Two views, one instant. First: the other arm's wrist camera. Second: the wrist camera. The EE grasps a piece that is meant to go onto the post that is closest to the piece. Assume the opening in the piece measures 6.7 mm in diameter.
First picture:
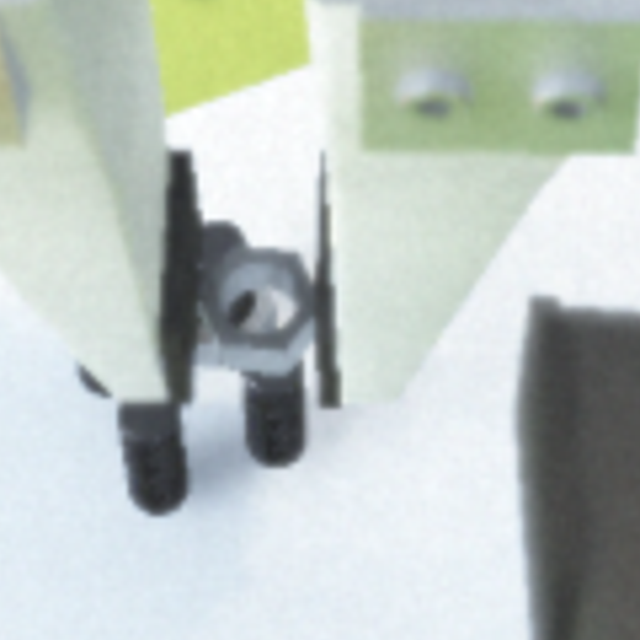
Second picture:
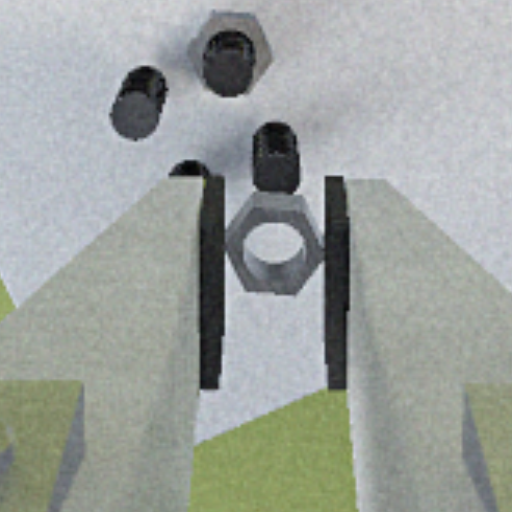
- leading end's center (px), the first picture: (262, 322)
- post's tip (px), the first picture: (272, 363)
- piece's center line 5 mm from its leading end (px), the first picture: (259, 297)
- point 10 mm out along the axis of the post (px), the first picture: (269, 310)
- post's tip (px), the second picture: (276, 177)
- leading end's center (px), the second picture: (274, 233)
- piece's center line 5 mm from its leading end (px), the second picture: (274, 251)
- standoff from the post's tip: 12.6 mm
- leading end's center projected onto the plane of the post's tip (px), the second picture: (273, 199)
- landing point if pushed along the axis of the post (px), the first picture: (266, 389)
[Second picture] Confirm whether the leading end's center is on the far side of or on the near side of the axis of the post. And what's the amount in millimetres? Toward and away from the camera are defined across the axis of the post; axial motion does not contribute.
far side, 2.7 mm
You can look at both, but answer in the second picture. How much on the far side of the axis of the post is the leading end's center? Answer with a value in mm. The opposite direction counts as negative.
2.7
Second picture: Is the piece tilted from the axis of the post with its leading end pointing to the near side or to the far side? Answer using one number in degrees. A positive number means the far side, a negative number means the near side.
-4
